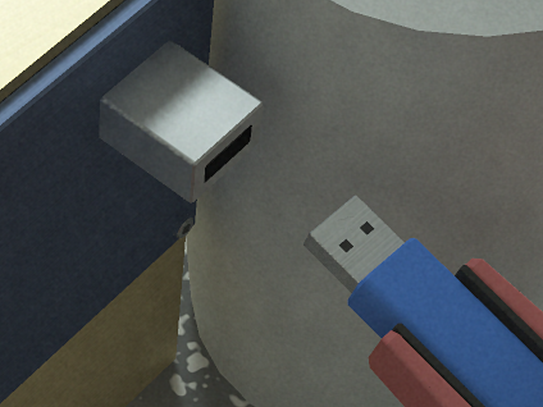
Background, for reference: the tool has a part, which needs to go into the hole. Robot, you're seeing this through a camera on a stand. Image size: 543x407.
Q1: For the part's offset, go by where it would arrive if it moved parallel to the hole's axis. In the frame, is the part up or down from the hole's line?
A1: It's up from the line in the frame.

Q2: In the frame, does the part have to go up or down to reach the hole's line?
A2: It has to go down in the frame.

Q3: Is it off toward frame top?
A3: Yes

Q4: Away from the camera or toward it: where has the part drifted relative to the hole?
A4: Toward it

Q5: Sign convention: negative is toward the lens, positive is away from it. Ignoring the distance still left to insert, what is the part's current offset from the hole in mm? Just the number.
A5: -1.1

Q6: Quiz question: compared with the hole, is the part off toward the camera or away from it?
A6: Toward it

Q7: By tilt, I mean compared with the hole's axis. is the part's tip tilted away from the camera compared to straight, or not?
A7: no

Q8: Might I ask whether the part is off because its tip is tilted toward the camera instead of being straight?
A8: Yes

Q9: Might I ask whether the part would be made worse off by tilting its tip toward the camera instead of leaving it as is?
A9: Yes

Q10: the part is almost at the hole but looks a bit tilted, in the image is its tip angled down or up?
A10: its tip is angled up.

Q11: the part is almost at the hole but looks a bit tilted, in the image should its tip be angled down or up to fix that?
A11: its tip should be angled down.
